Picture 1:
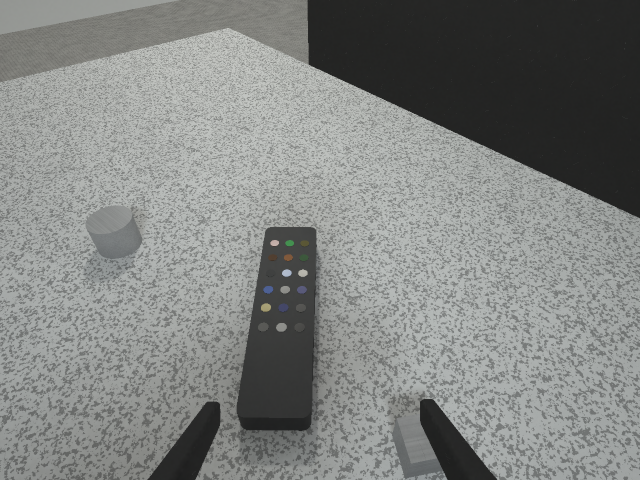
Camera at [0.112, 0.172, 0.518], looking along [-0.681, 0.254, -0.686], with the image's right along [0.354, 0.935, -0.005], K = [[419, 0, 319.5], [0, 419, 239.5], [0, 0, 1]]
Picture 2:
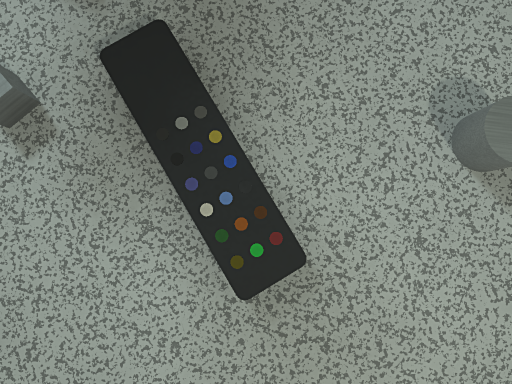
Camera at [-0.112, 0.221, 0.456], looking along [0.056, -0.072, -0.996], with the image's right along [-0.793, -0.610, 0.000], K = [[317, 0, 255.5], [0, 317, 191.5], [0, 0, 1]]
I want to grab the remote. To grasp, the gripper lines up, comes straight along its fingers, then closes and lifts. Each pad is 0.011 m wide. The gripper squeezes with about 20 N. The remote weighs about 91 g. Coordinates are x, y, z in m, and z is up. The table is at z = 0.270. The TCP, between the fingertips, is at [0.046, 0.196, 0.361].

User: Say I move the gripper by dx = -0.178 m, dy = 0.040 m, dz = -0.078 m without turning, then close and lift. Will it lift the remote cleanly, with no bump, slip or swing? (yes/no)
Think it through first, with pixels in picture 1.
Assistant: Open fingertips: [243, 237] and [335, 237]
Their height above the table: 0.013 m
Way in: clear.
The fingers overlap it by 0.013 m from their tips.
Width at the pads: 0.041 m
Once gripped, the pads press on it head-on.
Weight: about 91 g
Center of mass: [284, 310]
The pads can hold that.
Answer: yes

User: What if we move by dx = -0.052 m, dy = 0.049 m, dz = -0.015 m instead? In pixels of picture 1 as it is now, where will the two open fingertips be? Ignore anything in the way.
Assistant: [300, 301] and [446, 299]

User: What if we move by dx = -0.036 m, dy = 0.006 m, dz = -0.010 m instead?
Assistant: [221, 345] and [387, 344]
